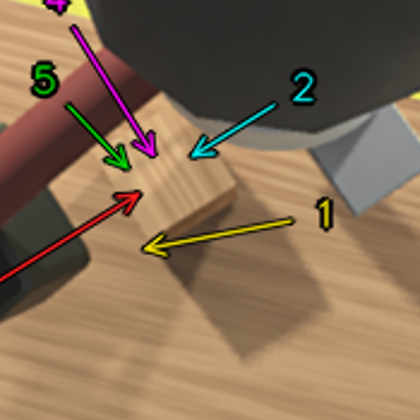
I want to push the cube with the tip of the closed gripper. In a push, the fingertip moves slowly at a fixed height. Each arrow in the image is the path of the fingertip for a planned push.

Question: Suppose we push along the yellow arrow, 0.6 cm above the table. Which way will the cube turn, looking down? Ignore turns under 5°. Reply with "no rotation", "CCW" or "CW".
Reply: CW
